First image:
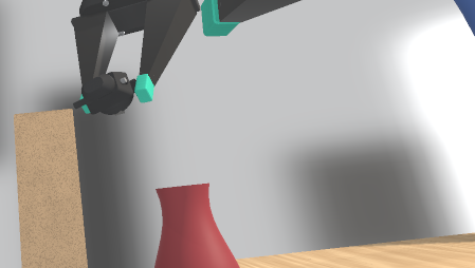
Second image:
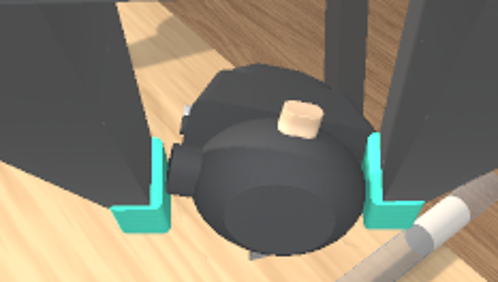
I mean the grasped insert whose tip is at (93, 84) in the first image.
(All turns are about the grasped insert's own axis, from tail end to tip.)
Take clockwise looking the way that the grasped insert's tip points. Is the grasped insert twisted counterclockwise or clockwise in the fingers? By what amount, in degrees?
Clockwise, 15 degrees

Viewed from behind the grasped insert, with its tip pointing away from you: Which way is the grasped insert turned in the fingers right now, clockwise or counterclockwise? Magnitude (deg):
Clockwise, 15 degrees

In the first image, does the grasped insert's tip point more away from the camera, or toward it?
Toward
